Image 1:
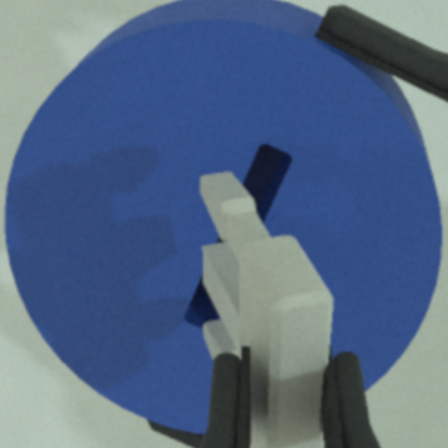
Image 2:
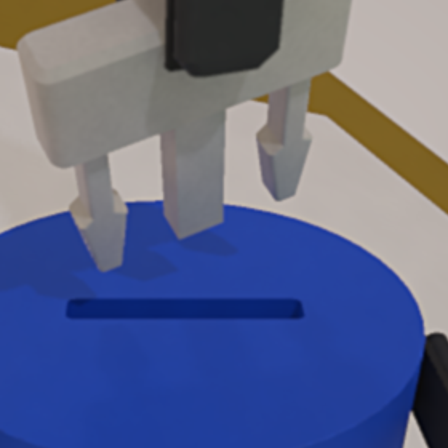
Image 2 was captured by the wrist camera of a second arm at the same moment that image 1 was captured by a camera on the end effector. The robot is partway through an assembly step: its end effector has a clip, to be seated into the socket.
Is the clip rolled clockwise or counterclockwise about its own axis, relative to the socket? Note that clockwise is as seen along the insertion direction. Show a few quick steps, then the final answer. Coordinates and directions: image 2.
Across its leading end, its midline runs from [93, 260] to [289, 182]
Matched to the socket, that would run from [85, 224] to [302, 216]
So it's rolled about 24° counterclockwise
Answer: Counterclockwise

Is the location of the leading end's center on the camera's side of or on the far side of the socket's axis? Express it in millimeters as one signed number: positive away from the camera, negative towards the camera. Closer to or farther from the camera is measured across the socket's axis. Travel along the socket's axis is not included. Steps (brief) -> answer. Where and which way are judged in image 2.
Image 2: leading end at [193, 220], socket at [184, 308]
Image 1: leading end at [217, 260], socket at [235, 241]
Let g be the gap along the axis, d the offset away from image 2's camera, and s the offset to the right in image 2
s ≈ 0.9 mm
In image 2 it looks 12.0 mm out along the axis: 0.86 g + 0.51 d = 12.0
In image 1 it looks -2.2 mm across the axis (right is positive): -0.97 d + 0.23 s = -2.2
Solving: g = 12.5 mm, d = 2.5 mm
Answer: 2.5

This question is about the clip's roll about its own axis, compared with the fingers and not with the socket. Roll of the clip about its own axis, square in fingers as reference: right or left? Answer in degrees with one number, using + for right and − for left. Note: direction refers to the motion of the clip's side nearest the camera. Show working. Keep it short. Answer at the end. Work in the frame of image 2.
Across its leading end, its midline runs from [93, 260] to [289, 182]
Square in the fingers, that would run from [95, 262] to [287, 180]
So it's rolled about 2° left
Answer: -2

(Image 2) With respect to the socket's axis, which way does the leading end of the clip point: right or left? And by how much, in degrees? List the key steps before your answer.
Leading end at [193, 220]
20 mm back along its center line: [191, 112]
If it were straight, that would be at [197, 73]
The difference has a component of 4.6 px left
At about 8.25 px/mm, that's 4.6 / 8.25 = 0.6 mm
Its rear end leans asin(0.6 / 20) = 2° that way, so its leading end points right
Answer: 2 degrees right

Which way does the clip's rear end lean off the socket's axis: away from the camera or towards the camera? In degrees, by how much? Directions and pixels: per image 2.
26 degrees towards

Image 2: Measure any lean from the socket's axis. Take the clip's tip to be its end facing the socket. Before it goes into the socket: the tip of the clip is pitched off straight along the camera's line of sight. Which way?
Away from the lens

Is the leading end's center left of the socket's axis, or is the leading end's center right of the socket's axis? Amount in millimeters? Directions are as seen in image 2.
0.9 mm right

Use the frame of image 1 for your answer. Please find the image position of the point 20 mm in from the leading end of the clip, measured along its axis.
[259, 339]

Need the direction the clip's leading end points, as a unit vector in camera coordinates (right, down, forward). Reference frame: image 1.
[-0.33, -0.64, 0.69]

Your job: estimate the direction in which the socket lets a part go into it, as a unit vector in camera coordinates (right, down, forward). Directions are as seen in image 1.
[0.05, -0.49, 0.87]

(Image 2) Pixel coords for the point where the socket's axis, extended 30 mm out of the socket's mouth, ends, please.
[189, 99]

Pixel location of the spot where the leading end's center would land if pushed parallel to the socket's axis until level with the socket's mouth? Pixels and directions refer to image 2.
[191, 300]

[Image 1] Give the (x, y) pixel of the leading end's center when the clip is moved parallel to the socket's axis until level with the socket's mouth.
[224, 230]

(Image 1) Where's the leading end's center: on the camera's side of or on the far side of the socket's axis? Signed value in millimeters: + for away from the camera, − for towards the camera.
-1.4

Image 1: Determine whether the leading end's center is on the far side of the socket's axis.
No
